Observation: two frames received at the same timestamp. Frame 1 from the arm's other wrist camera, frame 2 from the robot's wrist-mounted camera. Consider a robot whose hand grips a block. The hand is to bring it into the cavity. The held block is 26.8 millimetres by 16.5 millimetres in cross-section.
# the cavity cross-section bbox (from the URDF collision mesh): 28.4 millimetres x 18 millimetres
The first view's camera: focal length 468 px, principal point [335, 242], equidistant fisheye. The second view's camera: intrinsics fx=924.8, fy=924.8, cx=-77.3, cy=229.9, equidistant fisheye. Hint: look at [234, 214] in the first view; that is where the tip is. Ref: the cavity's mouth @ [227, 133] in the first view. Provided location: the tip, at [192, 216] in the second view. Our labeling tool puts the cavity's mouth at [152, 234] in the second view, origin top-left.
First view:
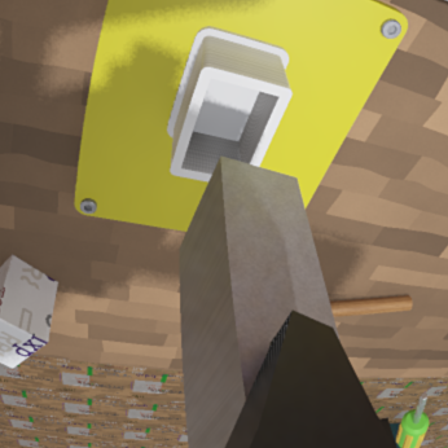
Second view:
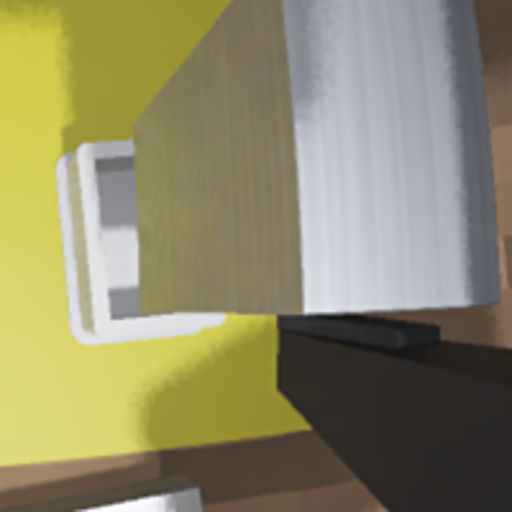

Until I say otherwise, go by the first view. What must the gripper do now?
Twist the block 4.1 deg counterclockwise, as seen from its back end. Then guide it straight in.
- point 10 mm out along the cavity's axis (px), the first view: [229, 156]
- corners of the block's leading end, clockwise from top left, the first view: [220, 155], [297, 177], [246, 261], [179, 248]
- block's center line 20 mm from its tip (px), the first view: [243, 289]
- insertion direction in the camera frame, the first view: [-0.22, -0.73, 0.65]
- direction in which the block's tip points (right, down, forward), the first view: [-0.22, -0.73, 0.65]
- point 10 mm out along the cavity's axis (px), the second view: [164, 229]
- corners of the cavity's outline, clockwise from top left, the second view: [93, 158], [193, 150], [210, 310], [110, 320]
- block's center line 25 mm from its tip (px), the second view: [241, 195]
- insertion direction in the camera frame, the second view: [0.05, 0.09, 0.99]
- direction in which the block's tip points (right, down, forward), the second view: [0.06, 0.09, 0.99]
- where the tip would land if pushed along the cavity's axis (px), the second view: [152, 234]
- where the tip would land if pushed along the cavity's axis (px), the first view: [227, 133]
